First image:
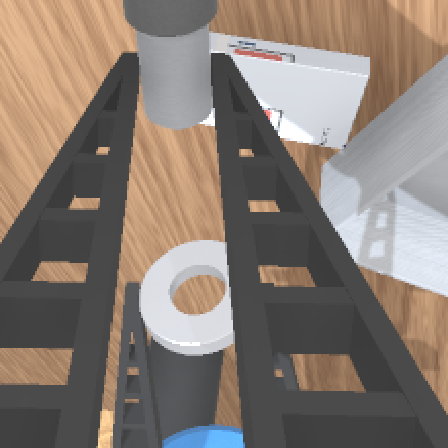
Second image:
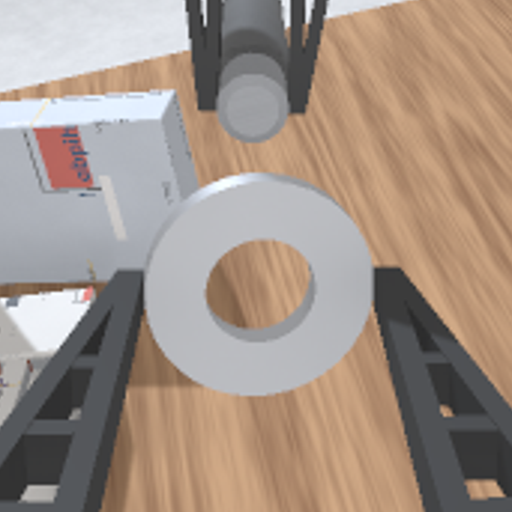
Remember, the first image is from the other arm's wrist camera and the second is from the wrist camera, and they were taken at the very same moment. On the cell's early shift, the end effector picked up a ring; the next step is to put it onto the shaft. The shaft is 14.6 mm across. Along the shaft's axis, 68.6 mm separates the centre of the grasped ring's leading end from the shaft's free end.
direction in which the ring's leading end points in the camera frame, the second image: [-0.14, -0.26, 0.96]
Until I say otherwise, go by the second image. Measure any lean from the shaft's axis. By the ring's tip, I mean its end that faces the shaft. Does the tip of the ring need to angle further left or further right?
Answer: Further right
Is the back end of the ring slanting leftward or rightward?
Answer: It slants rightward.
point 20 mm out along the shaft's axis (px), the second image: x=252, y=137
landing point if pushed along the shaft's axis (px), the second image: x=254, y=149
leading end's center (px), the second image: x=256, y=279
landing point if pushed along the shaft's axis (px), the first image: x=182, y=89
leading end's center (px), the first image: x=197, y=288
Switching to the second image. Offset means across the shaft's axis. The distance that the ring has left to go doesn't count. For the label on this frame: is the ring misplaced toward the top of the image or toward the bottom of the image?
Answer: Bottom
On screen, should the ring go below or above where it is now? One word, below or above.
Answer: above
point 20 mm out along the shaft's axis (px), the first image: x=184, y=180
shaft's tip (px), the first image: x=179, y=113
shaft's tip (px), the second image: x=252, y=111
